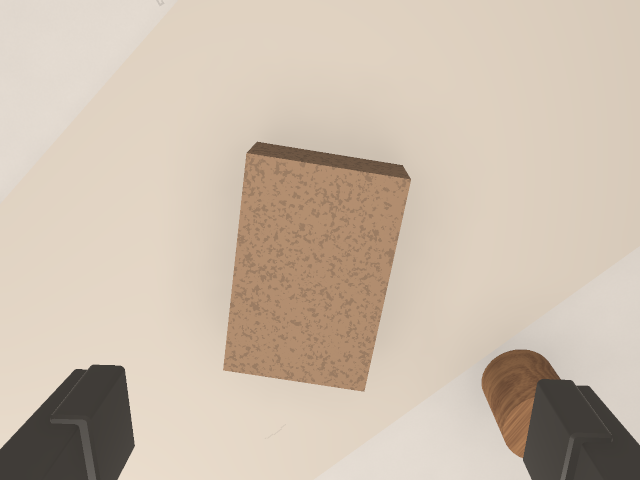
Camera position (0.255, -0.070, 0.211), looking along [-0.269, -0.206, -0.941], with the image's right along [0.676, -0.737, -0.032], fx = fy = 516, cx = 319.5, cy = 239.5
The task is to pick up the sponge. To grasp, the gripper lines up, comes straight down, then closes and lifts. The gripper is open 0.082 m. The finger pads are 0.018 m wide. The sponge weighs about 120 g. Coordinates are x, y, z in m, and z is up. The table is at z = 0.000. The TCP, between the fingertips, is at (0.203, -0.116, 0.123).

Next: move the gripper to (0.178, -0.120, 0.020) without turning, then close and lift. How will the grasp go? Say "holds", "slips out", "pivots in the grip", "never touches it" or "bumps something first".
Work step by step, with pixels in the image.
Open fingertips: (197, 289) and (397, 294)
Their height above the table: 0.020 m
Way in: clear.
The fingers overlap it by 0.006 m from their tips.
Width at the pads: 0.063 m
Once gripped, the pads press on it about 5° from head-on.
Weight: about 120 g
Center of mass: (311, 269), 0.008 m horizontally from the middle of where it's gripped
The pads can hold that.
Answer: holds

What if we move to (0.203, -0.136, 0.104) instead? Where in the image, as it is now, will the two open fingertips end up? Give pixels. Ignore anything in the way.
(225, 406) and (556, 417)

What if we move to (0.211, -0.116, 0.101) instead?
(183, 329) and (522, 340)
